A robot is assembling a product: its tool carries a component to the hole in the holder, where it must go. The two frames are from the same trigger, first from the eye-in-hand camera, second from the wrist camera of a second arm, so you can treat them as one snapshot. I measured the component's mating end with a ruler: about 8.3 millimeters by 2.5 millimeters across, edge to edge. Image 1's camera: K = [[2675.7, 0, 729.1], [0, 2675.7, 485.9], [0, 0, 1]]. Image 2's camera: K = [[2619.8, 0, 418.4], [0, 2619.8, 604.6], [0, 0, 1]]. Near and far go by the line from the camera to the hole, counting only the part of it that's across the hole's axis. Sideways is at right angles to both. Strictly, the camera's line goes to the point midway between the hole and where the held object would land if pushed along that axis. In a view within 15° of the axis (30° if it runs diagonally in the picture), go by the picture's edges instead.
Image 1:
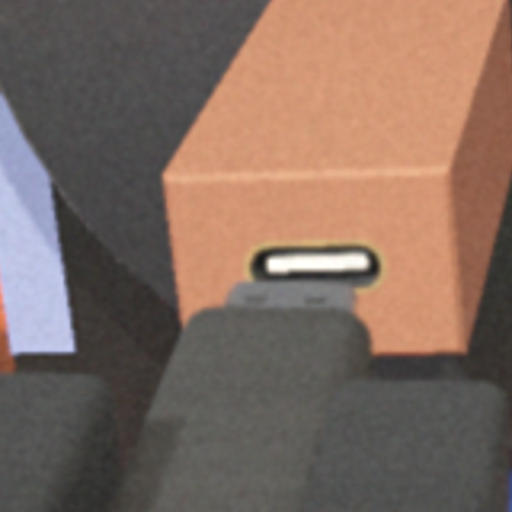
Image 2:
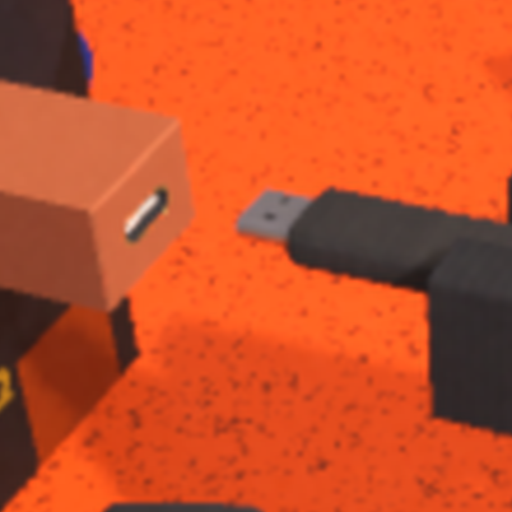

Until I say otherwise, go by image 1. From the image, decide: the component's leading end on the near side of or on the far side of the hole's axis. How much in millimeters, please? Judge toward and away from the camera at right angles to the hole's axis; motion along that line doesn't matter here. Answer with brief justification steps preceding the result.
Image 1: tip at [293, 298], hole at [315, 267]
Image 2: tip at [251, 212], hole at [146, 215]
Let g be the gap along the axis, d the offset away from image 1's camera, and s the offset to the right in image 1
s ≈ -0.5 mm
In image 1 it looks 2.3 mm out along the axis: 0.38 g + 0.92 d = 2.3
In image 2 it looks 10.9 mm out along the axis: 0.87 g + 0.11 d + 0.48 s = 10.9
Solving: g = 13.2 mm, d = -2.9 mm
Answer: near side, 2.9 mm
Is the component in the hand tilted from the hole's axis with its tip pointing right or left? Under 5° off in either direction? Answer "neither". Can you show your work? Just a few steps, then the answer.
Tip at [293, 298]
20 mm back along its center line: [249, 434]
If it were straight, that would be at [237, 428]
The difference has a component of 13.6 px right
At about 18.1 px/mm, that's 13.6 / 18.1 = 0.8 mm
Its tail end leans asin(0.8 / 20) = 2° that way, so its tip points left
Answer: neither
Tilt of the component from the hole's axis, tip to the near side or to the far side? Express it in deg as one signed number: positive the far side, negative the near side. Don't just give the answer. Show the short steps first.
If it were straight, the component would be seen about 23° from end-on
It's seen about 24° from end-on
Its tail end leans 24 - 23 = 1° to the far side, so its tip points to the near side
Answer: -1
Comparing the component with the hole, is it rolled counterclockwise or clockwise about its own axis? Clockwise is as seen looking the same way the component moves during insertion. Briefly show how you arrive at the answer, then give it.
Across its tip, its midline runs from [227, 297] to [358, 300]
Matched to the hole, that would run from [228, 301] to [358, 296]
So it's rolled about 4° clockwise
Answer: clockwise
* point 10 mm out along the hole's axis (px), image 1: [292, 322]
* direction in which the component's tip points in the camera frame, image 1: [-0.02, -0.44, 0.90]
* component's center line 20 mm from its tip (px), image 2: [418, 248]
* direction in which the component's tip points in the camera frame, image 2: [-0.91, -0.24, 0.34]
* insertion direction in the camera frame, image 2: [-0.89, -0.25, 0.37]
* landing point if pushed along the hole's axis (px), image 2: [146, 189]
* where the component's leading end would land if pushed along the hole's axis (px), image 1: [323, 227]
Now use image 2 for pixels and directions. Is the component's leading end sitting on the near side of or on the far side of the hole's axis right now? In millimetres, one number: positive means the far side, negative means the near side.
-1.1
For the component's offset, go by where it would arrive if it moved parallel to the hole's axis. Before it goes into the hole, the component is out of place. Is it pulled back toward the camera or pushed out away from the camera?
Pulled back
